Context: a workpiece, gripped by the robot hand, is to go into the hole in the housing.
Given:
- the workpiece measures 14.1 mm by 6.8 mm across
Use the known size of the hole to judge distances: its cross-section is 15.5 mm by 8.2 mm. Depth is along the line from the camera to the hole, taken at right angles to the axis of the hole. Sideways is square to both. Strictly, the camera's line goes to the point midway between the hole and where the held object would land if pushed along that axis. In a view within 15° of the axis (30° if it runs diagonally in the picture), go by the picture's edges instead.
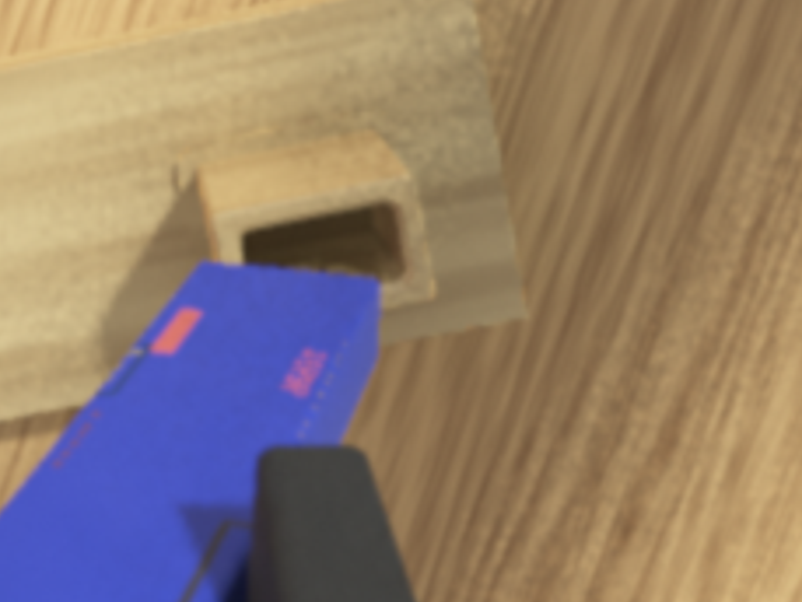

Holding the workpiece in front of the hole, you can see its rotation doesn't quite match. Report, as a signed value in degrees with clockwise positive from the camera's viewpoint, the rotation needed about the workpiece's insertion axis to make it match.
-12 degrees
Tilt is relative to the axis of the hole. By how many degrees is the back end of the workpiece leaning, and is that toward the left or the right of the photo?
18°, toward the left.
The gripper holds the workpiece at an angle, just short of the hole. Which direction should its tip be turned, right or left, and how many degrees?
Left, 18 degrees
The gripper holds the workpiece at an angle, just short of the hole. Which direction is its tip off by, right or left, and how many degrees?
Right, 18 degrees
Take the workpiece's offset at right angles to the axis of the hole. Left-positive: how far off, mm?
4.6 mm
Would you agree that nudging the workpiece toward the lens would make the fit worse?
Yes
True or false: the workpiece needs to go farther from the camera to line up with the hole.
True
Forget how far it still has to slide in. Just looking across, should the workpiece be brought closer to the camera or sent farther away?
farther away
